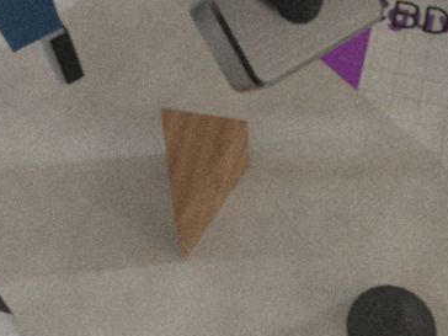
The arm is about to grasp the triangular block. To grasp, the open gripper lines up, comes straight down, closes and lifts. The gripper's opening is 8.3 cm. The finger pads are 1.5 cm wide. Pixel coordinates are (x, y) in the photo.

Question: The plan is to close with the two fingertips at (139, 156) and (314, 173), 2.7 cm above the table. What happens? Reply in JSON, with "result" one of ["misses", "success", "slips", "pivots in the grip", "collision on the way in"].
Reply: {"result": "success"}
